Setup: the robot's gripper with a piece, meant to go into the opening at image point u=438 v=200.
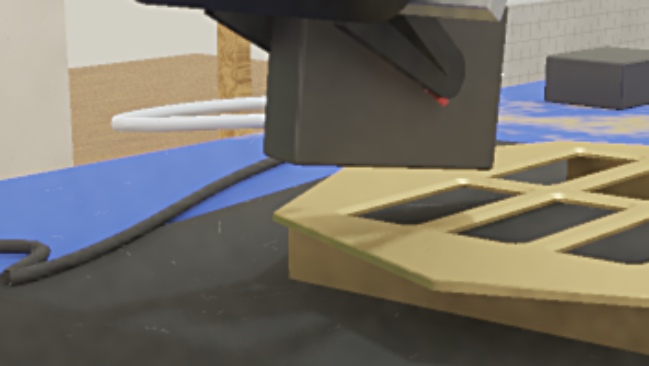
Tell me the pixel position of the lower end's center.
(379, 163)

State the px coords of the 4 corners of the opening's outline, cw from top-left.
(338, 211), (463, 179), (532, 189), (410, 224)

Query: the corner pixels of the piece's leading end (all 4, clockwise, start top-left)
(265, 156), (454, 161), (490, 170), (295, 165)

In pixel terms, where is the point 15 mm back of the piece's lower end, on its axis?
(383, 106)

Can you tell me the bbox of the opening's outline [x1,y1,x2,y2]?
[338, 179, 532, 224]

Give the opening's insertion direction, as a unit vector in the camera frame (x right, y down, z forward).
[-0.01, 0.95, 0.31]

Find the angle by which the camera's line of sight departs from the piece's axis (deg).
84

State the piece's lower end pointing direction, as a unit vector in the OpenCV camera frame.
[-0.08, 0.97, 0.23]

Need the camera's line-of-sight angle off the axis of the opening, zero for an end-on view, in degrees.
78

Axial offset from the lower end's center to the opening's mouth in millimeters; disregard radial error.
14.9 mm

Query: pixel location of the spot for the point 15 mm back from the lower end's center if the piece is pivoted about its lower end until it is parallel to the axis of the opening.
(379, 106)

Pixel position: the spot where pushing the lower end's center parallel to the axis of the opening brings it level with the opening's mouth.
(378, 218)

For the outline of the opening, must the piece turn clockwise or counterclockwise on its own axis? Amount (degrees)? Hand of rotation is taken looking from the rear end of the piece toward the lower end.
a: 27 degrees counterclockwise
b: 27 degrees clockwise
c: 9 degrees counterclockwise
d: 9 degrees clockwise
a

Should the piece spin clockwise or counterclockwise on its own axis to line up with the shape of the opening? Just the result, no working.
counterclockwise

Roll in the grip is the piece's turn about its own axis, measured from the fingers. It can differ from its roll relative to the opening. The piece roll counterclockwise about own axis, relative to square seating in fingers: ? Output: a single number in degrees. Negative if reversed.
-27

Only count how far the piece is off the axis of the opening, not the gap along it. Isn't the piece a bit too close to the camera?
Yes

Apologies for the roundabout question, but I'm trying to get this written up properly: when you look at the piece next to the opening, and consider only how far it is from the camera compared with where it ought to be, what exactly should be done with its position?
Move it farther from the camera

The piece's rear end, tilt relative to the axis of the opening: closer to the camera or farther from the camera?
farther

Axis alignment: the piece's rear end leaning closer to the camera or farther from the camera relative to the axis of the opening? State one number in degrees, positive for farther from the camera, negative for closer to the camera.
5

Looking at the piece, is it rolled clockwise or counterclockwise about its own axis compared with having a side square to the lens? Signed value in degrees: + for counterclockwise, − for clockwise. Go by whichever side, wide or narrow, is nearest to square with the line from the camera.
26

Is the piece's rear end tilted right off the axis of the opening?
yes

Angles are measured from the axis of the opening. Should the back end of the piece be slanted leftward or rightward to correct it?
It should be slanted leftward.

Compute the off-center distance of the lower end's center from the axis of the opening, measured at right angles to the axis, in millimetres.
30.0
